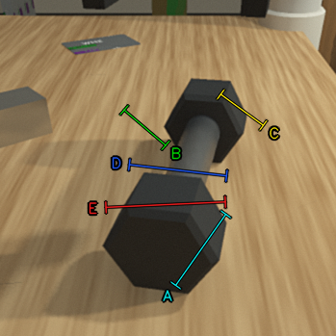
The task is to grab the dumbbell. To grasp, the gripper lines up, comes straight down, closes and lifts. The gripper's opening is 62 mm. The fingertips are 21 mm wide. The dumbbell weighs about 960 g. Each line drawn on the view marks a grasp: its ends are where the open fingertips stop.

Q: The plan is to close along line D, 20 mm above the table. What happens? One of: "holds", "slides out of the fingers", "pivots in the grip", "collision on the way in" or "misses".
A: holds
